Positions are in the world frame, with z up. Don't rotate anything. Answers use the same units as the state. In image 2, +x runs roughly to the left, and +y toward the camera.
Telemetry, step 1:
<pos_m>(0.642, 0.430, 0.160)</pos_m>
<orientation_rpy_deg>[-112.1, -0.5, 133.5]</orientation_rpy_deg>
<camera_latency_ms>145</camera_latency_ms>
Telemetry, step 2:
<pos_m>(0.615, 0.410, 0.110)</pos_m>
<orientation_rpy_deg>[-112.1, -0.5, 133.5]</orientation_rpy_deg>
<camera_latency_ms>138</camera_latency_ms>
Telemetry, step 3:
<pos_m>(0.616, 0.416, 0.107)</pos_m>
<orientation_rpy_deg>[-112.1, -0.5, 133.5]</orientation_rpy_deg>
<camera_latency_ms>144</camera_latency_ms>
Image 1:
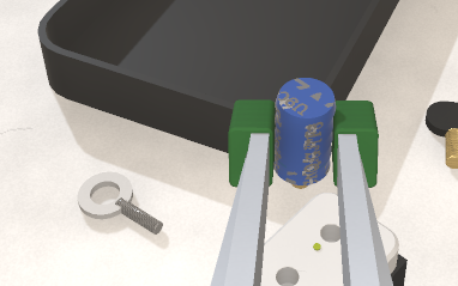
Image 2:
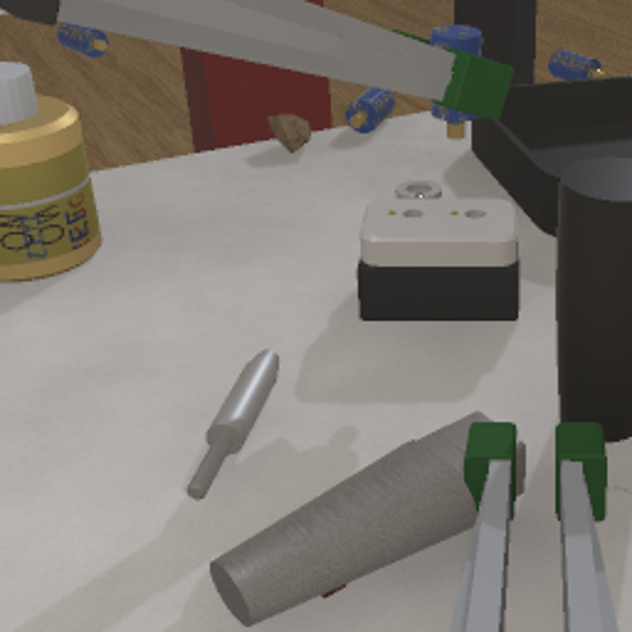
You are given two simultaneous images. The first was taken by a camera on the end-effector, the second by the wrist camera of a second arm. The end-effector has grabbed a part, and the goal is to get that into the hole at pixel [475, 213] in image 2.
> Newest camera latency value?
144 ms
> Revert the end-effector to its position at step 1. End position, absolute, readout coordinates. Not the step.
(0.642, 0.430, 0.160)
